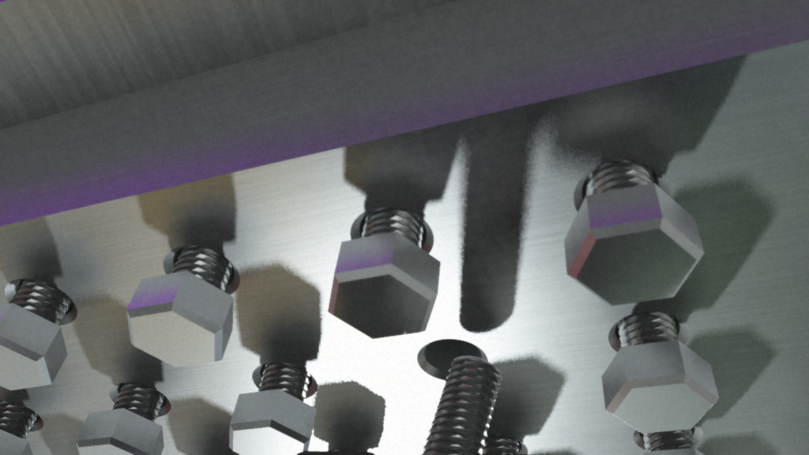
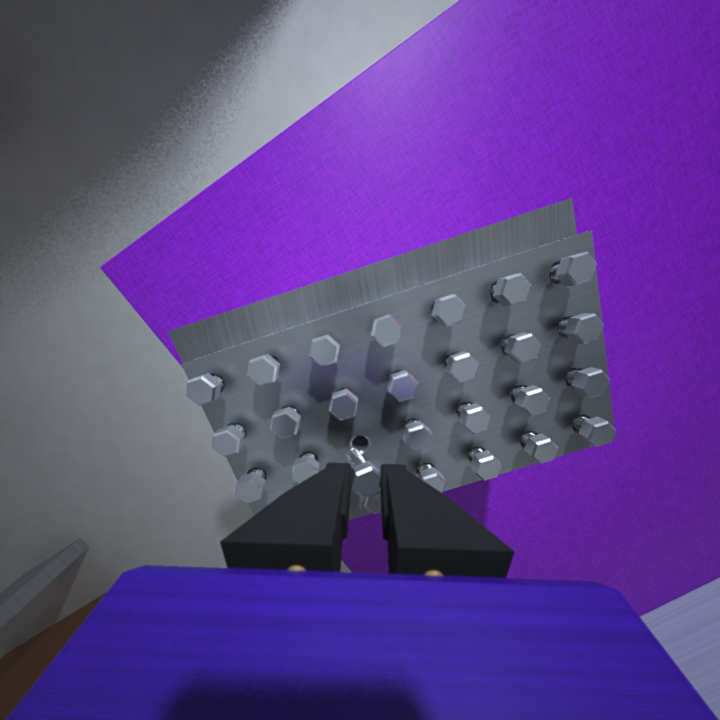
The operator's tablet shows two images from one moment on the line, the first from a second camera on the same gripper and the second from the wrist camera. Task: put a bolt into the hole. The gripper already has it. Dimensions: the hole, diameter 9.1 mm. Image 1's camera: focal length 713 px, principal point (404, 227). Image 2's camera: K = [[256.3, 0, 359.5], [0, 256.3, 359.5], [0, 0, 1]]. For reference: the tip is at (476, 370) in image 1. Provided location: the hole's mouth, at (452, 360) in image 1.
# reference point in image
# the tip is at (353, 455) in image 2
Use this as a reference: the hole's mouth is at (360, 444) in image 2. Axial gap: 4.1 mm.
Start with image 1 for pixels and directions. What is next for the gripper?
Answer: Tilt the bolt's back end 13° right and 5° to the near side, pivoting on its tip. Move the bolt 3.8 mm left and 3.7 mm to the far side. Then guide it straight in.
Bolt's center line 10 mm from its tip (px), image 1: (458, 430)
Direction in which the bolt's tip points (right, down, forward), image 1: [0.32, -0.72, 0.62]
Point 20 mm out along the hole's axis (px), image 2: (362, 467)
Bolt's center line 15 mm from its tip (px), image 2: (361, 470)
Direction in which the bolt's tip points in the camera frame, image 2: [-0.26, -0.11, 0.96]
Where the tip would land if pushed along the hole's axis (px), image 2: (353, 450)
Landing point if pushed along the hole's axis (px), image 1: (477, 347)
